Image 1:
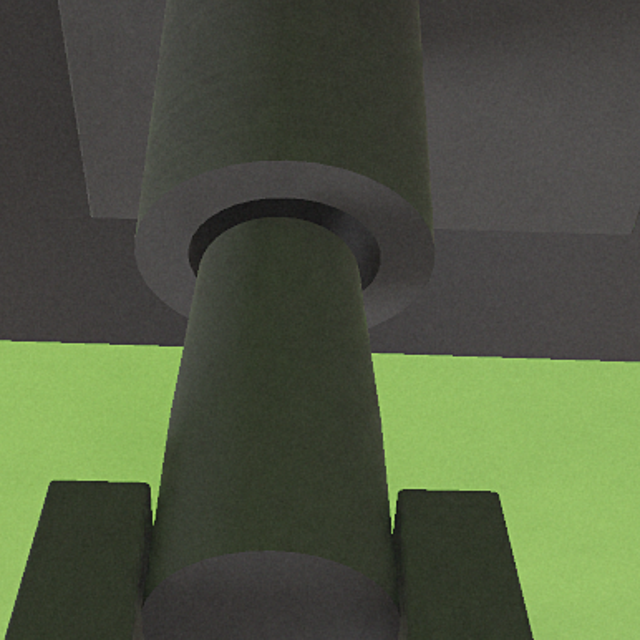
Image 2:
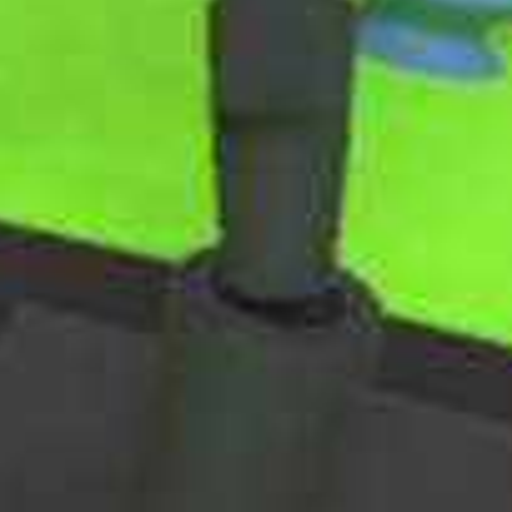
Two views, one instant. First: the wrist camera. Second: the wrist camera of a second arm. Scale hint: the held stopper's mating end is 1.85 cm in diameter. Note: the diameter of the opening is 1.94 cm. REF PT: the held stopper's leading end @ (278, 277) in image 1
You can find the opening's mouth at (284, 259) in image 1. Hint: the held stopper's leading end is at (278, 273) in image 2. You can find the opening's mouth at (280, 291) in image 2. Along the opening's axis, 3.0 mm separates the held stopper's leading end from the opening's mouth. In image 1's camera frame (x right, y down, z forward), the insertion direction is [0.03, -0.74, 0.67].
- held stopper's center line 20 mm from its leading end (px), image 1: (275, 438)
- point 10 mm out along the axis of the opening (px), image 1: (281, 343)
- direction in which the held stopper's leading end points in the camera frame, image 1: [0.02, -0.61, 0.79]
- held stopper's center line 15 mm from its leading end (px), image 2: (280, 172)
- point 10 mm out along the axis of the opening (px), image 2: (295, 228)
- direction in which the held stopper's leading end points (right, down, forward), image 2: [0.04, 0.87, 0.50]
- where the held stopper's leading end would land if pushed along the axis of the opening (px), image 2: (273, 291)
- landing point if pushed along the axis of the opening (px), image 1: (279, 253)

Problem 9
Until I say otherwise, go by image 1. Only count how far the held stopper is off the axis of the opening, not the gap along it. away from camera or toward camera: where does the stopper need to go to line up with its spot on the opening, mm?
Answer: away from camera, 0.9 mm

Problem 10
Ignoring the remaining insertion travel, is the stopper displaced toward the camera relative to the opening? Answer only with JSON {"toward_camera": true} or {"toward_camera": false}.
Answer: {"toward_camera": true}

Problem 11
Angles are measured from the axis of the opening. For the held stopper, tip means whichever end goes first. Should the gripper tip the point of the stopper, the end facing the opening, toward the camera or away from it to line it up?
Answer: Toward the camera

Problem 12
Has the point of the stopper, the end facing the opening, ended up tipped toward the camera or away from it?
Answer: Away from it

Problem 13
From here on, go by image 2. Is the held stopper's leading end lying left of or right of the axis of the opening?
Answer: left

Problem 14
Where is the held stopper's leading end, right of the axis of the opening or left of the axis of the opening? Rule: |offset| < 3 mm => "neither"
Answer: neither
